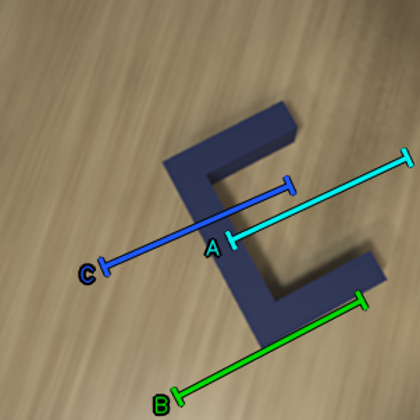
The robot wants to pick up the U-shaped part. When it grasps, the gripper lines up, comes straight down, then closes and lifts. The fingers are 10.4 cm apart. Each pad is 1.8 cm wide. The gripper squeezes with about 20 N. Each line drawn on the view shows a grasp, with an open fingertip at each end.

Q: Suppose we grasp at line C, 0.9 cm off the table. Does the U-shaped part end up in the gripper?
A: Yes
